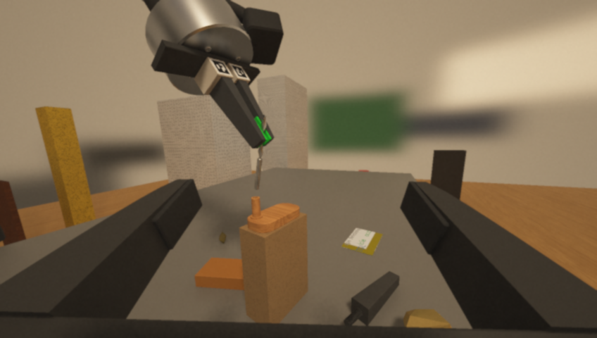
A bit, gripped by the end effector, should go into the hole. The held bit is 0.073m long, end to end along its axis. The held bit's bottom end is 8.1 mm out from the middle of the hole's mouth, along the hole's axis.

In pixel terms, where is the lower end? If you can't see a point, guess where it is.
(256, 188)
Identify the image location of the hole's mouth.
(255, 197)
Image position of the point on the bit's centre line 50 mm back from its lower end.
(261, 140)
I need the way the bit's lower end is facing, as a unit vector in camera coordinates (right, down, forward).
[-0.18, 0.91, 0.38]
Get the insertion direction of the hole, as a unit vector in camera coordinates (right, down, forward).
[0.02, 0.98, 0.19]
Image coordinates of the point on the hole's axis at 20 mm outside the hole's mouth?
(254, 178)
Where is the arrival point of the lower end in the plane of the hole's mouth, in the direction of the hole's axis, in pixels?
(256, 196)
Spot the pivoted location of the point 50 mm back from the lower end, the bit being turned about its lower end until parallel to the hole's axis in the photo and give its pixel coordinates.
(253, 138)
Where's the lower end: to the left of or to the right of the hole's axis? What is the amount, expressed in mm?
right, 2 mm
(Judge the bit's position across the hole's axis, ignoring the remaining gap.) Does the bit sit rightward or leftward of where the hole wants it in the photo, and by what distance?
Rightward, 2 mm
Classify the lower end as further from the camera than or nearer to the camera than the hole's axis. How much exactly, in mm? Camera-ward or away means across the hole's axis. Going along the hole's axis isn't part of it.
Hard to tell from this view: somewhere between 1 mm nearer and 14 mm further. A closer look or another angle would help.
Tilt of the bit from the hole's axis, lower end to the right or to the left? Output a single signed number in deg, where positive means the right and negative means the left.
-8.6
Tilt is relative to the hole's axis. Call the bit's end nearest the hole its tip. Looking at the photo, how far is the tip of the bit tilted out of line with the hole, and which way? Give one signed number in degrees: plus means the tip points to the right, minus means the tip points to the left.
-8.6°
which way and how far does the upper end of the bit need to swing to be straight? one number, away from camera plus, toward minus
+14.2°
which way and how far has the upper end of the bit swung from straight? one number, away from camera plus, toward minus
-14.2°
